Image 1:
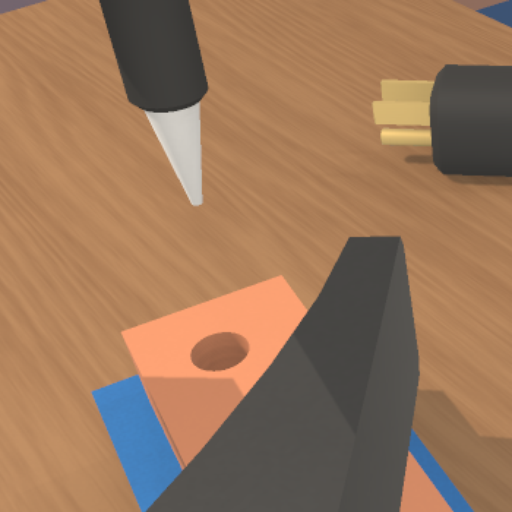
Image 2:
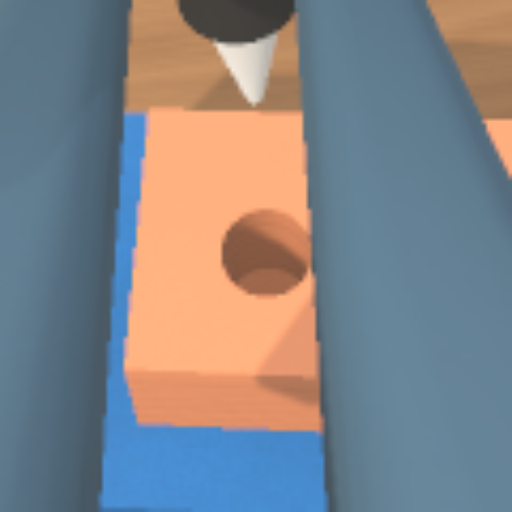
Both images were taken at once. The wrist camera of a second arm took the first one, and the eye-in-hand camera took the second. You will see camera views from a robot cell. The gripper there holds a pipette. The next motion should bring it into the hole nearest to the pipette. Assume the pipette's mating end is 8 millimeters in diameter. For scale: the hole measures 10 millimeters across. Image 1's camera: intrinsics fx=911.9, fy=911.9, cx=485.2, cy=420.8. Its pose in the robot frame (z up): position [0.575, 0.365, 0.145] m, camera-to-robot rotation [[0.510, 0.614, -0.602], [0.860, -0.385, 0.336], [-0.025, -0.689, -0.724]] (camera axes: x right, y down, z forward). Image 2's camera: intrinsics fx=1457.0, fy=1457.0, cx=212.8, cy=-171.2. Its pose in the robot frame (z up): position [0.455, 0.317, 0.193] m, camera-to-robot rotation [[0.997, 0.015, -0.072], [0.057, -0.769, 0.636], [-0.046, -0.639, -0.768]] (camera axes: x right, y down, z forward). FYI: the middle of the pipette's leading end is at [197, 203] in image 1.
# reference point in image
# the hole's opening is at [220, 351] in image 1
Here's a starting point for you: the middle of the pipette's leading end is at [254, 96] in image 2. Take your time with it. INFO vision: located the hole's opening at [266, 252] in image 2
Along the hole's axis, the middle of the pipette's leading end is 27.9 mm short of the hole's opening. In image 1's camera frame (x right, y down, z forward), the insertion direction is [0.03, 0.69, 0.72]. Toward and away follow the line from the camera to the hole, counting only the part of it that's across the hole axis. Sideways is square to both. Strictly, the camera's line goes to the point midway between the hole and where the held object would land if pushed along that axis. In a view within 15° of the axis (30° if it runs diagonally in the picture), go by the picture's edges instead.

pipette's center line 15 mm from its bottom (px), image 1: [172, 107]
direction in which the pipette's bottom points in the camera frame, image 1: [0.02, 0.74, 0.67]
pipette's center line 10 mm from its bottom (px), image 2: [245, 37]
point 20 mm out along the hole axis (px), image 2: [262, 168]
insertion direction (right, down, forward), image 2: [0.05, 0.64, 0.77]
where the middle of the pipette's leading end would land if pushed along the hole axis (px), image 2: [261, 221]
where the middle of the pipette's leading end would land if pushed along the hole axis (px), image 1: [237, 341]
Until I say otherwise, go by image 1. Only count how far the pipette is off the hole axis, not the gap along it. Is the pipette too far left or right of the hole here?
right
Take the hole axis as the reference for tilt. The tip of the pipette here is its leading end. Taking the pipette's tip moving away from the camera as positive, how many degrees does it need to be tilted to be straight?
4°
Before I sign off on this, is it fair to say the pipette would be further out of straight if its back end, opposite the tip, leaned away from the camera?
Yes
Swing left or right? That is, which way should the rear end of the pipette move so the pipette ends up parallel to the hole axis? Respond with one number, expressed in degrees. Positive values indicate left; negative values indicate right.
+2
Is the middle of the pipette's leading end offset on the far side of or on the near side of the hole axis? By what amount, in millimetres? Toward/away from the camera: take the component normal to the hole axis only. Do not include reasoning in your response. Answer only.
1.3 mm to the far side
